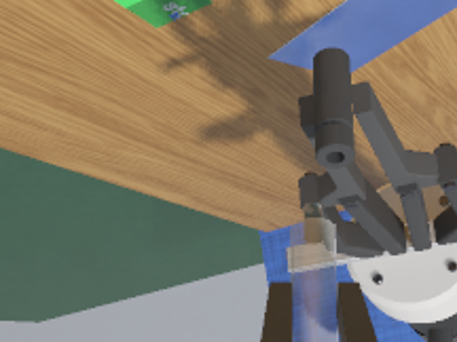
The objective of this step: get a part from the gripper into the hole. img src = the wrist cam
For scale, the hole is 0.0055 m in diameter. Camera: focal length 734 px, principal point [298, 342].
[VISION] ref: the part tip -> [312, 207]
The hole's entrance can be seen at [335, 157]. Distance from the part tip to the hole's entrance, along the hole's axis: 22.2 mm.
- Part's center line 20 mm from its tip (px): [313, 276]
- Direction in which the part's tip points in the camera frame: [0.00, -0.92, 0.38]
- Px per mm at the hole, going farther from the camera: 2.2
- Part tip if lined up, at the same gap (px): [338, 225]
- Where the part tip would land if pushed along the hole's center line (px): [311, 137]
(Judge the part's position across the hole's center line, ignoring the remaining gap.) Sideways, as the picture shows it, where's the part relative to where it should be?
Too far left
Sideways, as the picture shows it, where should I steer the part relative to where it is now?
Further right
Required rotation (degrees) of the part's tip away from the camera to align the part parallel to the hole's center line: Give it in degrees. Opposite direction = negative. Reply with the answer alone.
-0.1
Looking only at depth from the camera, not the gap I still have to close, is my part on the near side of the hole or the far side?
It's on the near side.
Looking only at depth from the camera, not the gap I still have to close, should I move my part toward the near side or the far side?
Toward the far side.
